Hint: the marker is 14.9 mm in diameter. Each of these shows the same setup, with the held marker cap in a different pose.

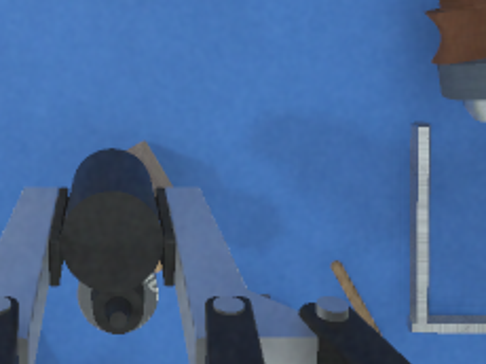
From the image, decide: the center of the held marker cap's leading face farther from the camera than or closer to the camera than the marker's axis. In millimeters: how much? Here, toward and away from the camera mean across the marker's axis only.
Closer, 34.9 mm
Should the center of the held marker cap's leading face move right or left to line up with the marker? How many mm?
Right, 1.2 mm
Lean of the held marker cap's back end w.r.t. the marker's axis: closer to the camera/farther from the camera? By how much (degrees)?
0.0 degrees
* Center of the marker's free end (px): (118, 320)
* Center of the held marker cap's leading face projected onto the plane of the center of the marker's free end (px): (111, 185)

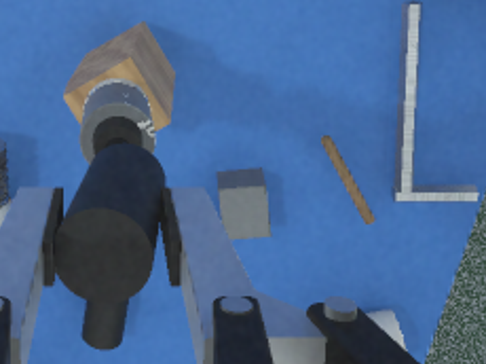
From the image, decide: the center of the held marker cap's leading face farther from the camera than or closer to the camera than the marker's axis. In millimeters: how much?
Farther, 0.6 mm
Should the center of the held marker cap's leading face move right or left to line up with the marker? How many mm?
Left, 1.8 mm
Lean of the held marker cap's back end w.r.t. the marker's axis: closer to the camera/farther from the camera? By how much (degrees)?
Farther, 0.9 degrees
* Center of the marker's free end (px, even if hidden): (118, 156)
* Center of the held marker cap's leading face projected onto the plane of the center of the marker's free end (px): (124, 158)
